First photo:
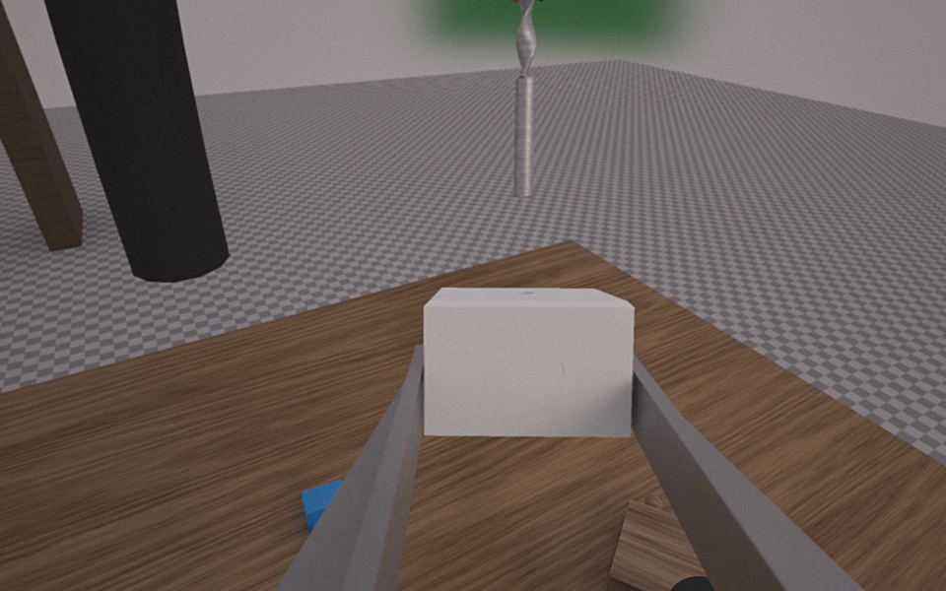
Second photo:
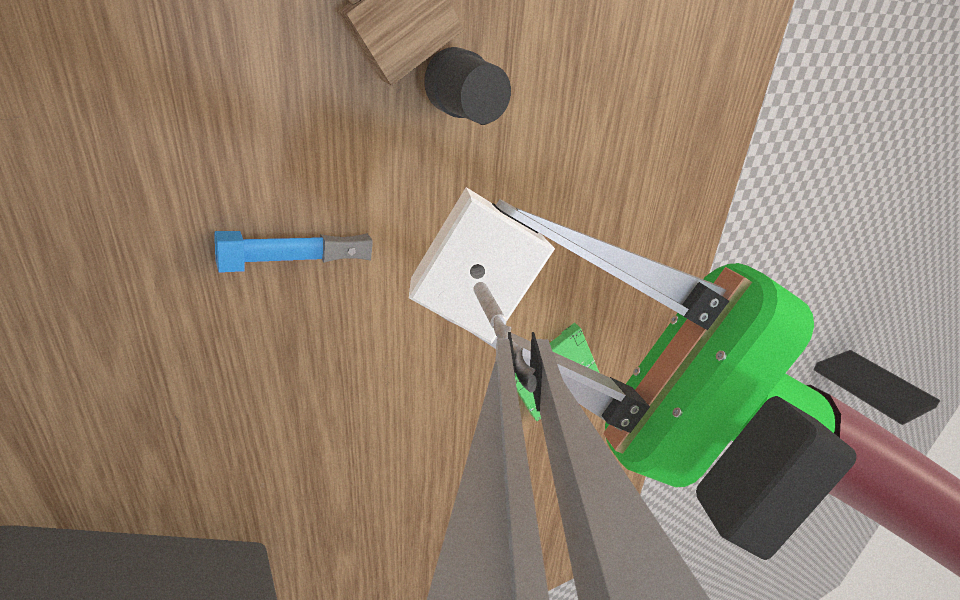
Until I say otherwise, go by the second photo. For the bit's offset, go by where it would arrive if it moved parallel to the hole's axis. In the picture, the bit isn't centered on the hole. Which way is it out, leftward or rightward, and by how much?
Leftward, 1 mm
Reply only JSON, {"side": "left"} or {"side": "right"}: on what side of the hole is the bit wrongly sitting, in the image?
{"side": "left"}
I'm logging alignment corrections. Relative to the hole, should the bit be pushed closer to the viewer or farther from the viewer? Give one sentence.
It should be pushed farther from the viewer.
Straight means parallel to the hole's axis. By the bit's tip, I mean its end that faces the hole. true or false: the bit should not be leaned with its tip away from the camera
false
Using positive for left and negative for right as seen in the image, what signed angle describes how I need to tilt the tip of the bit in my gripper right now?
-5.0°
